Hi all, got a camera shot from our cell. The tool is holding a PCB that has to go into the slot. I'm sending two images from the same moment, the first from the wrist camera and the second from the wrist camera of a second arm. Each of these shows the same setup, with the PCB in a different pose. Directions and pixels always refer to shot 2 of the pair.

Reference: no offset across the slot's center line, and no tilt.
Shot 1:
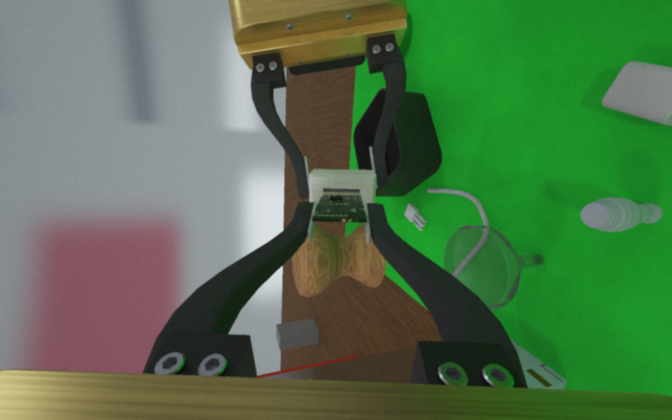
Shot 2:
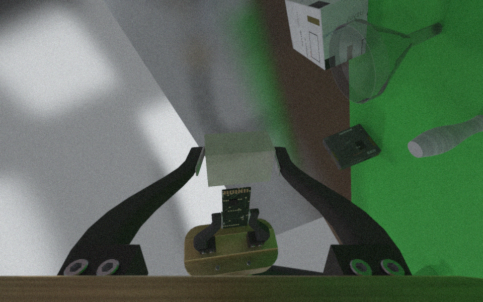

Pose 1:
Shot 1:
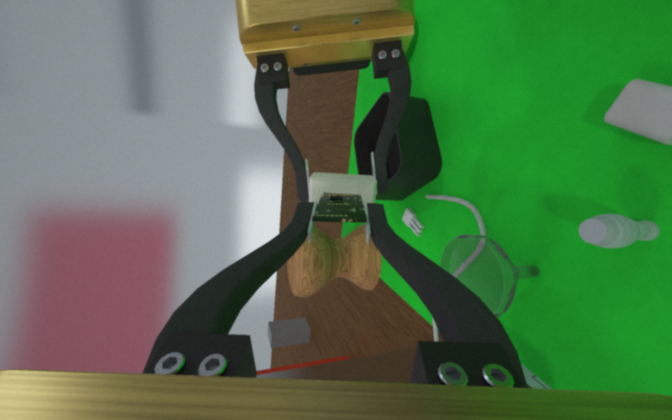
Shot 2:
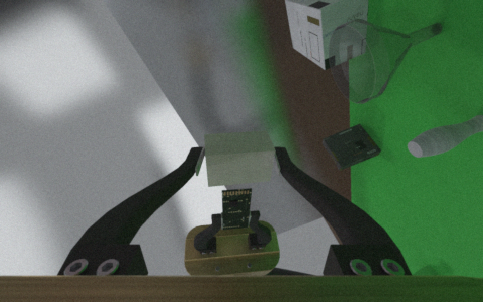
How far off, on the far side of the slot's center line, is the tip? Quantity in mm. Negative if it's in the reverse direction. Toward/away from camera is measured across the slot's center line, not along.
-2.6
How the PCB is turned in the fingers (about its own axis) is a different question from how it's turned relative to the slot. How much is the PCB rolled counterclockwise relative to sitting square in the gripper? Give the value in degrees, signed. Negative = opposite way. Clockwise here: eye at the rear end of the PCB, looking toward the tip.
0
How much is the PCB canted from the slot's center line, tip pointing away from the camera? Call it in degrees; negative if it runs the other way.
0
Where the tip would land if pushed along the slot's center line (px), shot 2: (237, 177)

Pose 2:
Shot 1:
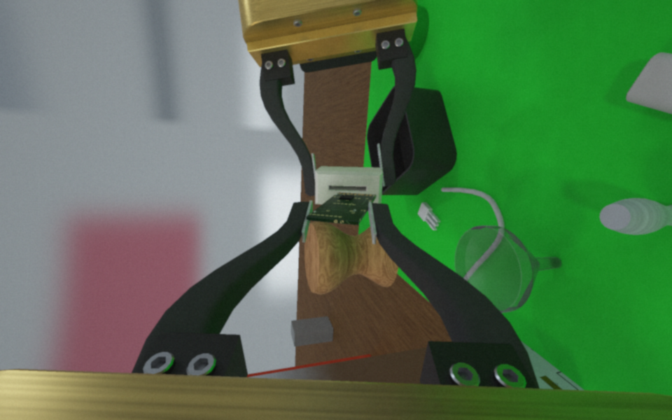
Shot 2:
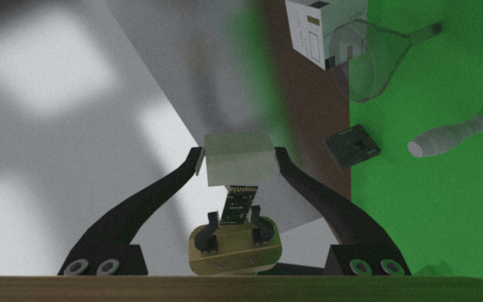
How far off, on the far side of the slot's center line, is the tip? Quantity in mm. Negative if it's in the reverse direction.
2.0
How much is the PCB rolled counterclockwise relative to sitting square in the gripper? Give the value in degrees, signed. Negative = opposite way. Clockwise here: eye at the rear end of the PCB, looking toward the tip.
0
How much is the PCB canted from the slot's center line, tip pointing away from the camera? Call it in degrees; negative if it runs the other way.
1
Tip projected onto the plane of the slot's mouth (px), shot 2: (245, 173)

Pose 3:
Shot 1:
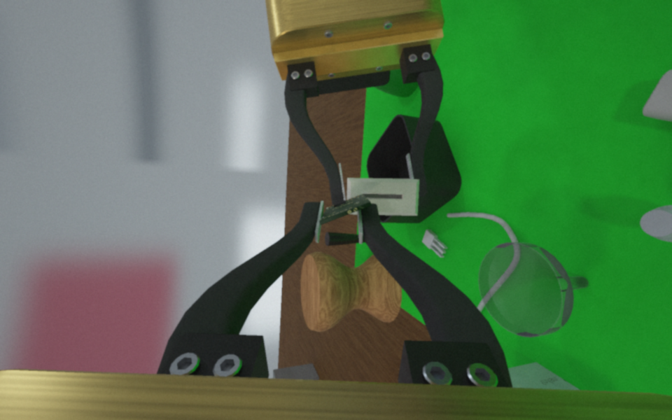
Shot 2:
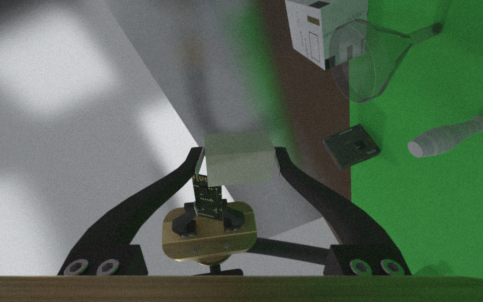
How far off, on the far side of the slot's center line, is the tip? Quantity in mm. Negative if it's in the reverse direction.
2.0
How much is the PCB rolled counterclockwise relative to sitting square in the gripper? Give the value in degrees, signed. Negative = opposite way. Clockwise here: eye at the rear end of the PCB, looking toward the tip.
22
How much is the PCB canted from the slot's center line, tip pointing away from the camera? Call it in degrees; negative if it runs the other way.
0
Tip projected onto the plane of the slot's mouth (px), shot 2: (205, 174)

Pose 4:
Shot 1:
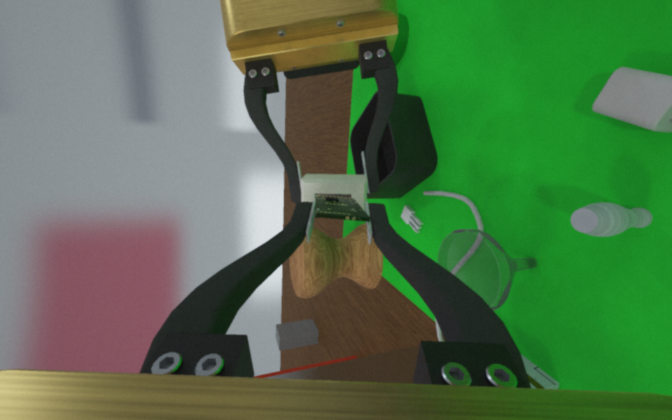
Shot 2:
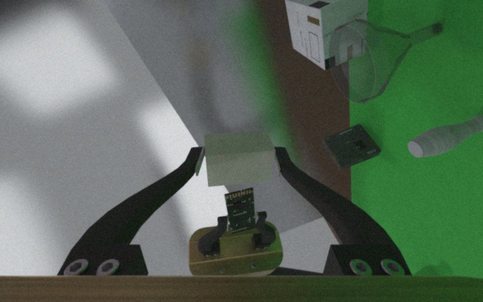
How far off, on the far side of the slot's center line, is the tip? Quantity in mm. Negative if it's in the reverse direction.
-1.6
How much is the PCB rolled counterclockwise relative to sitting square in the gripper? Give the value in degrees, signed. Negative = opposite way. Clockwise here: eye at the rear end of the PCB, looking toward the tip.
-5
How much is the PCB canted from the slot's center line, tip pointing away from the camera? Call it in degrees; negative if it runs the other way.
2
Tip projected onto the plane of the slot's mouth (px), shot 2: (239, 176)
